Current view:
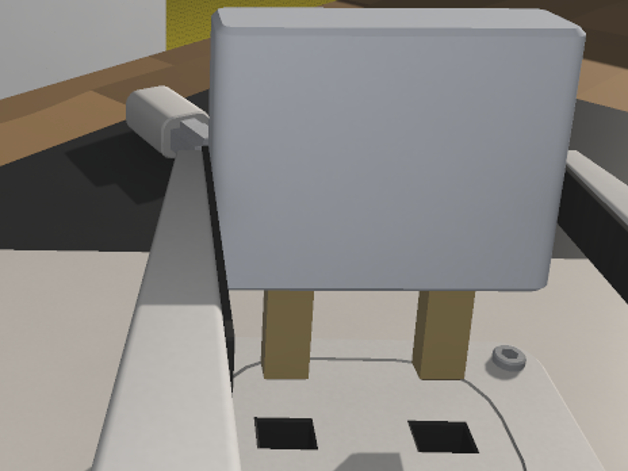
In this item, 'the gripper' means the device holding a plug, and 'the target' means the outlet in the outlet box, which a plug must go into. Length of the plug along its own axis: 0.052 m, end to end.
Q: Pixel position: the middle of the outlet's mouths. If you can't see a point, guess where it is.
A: (363, 434)

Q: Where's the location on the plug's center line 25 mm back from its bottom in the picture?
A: (374, 214)

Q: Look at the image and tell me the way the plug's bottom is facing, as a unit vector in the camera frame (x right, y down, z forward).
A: [0.00, 0.96, 0.30]

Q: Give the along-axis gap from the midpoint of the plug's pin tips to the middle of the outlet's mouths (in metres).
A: 0.0065

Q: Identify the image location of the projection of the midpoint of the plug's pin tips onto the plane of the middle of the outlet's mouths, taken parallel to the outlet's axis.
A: (356, 409)

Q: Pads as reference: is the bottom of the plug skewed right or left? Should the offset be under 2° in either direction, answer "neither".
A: neither

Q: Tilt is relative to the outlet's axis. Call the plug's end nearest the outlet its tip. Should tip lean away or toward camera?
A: away

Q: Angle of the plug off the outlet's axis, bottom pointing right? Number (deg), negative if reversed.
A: +0.9

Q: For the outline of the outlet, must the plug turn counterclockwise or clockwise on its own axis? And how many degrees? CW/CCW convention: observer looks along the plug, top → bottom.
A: 1.7° clockwise

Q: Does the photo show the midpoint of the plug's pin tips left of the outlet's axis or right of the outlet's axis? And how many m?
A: 0.0013 m left

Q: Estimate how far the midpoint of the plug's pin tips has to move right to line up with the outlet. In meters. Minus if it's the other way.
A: +0.0013

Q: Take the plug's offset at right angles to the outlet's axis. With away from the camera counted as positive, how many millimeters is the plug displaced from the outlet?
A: 4.9 mm

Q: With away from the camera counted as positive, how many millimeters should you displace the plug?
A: -4.9 mm

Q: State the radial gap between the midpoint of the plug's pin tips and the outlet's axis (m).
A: 0.0051
